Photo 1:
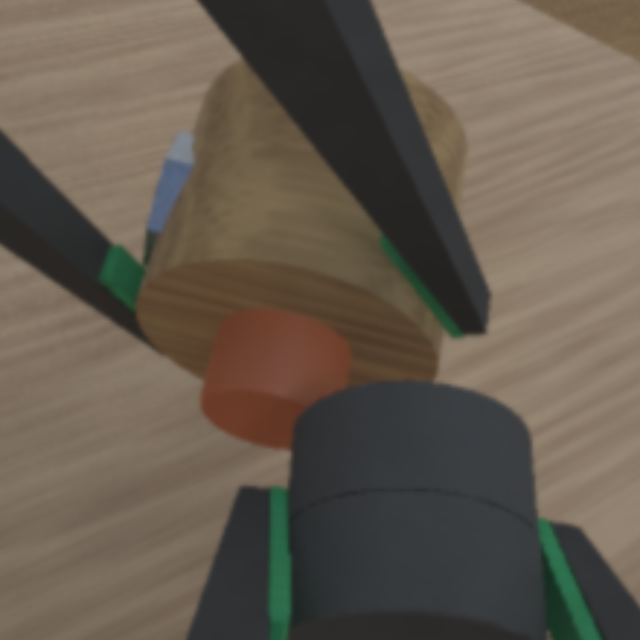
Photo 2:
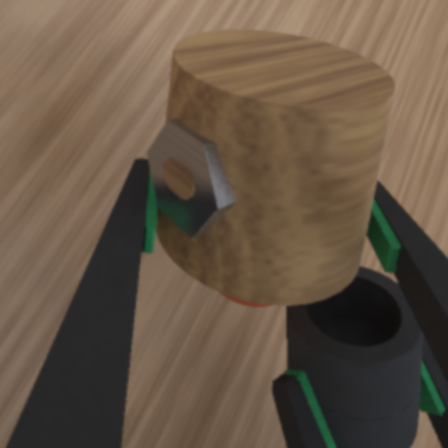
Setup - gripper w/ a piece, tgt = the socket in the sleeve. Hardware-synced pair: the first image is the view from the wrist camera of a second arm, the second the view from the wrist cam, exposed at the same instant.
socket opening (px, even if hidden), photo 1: (410, 438)
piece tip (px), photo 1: (266, 421)
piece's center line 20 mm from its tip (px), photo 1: (297, 288)
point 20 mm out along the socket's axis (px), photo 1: (410, 293)
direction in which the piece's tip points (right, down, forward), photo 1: [-0.20, 0.79, -0.58]
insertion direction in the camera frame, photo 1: [-0.07, 0.75, -0.66]
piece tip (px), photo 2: (249, 275)
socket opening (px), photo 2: (352, 307)
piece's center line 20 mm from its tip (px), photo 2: (262, 188)
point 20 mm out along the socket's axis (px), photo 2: (354, 221)
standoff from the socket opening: 7.3 mm
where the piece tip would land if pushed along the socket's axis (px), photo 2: (249, 305)
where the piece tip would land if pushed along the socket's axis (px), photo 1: (261, 474)
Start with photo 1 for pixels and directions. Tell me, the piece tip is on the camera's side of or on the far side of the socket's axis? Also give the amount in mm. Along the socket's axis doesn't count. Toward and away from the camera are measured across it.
11.8 mm to the far side
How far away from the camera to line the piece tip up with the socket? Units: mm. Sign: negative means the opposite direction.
-11.8
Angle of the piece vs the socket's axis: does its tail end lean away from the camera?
no
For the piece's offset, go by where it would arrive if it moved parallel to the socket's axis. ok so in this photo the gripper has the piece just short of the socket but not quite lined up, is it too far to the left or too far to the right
too far to the left
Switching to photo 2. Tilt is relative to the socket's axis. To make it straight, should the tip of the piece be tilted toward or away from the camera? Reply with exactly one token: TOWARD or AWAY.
AWAY
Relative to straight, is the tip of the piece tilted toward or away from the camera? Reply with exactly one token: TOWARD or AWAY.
TOWARD
